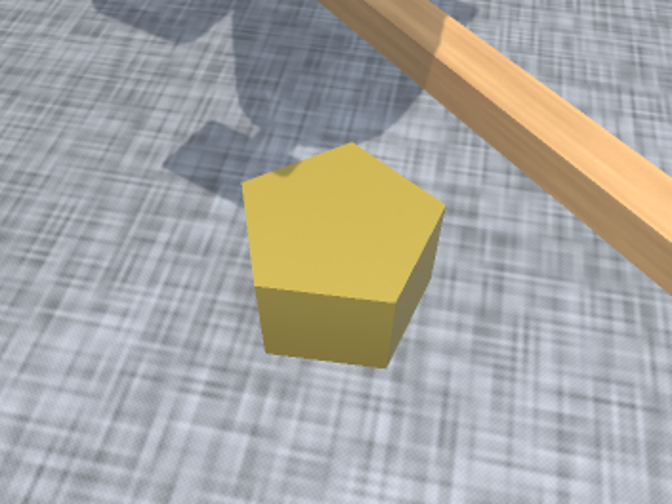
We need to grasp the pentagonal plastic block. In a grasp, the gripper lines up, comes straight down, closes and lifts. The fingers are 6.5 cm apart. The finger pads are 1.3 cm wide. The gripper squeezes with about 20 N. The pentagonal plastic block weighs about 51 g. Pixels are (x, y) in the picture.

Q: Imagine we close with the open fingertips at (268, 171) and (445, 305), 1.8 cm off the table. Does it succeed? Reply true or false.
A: true
